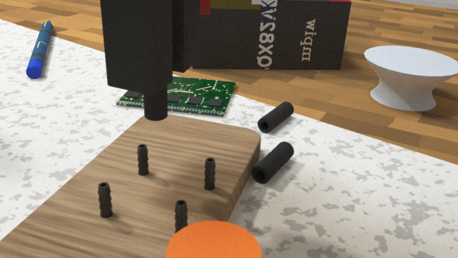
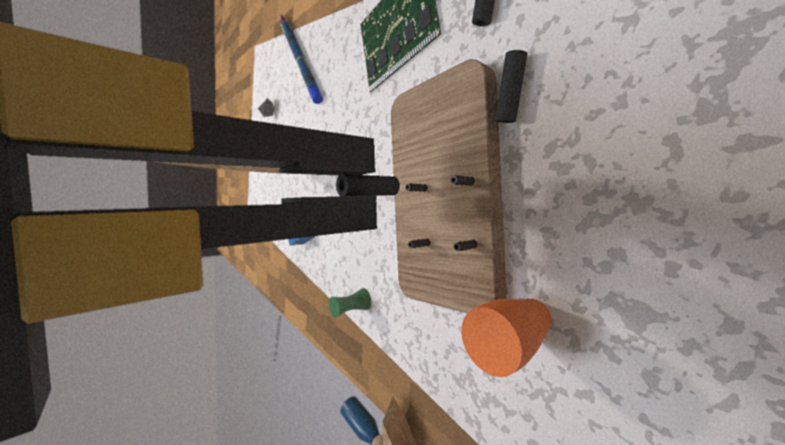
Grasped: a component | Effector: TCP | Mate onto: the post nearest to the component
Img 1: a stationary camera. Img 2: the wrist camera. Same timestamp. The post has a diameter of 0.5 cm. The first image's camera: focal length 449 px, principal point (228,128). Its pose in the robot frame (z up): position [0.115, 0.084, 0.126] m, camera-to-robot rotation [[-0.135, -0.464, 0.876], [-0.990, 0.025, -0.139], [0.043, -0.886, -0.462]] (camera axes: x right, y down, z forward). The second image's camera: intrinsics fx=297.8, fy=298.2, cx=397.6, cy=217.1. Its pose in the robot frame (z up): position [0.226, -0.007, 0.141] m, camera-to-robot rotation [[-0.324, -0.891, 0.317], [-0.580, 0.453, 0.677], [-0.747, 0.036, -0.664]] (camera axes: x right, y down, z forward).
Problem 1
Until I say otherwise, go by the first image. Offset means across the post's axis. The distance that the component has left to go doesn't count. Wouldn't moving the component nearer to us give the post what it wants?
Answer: No
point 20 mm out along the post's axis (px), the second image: (379,185)
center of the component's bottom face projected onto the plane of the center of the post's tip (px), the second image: (417,187)
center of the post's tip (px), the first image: (142,146)
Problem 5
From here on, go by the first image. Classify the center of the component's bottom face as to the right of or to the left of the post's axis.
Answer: right
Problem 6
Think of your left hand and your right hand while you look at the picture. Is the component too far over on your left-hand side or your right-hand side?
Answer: It's too far over on the right-hand side.
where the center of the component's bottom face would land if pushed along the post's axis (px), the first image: (157,150)
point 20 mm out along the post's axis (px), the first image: (140,105)
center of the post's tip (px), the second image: (407,187)
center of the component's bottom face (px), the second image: (393,185)
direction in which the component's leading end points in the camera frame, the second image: [0.73, -0.06, 0.68]
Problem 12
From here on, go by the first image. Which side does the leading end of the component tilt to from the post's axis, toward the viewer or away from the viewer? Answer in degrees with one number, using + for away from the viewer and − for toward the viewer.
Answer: 2
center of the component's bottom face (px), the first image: (156,115)
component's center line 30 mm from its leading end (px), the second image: (342,185)
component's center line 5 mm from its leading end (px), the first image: (155,105)
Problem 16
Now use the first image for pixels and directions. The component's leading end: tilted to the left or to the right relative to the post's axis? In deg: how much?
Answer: 0°
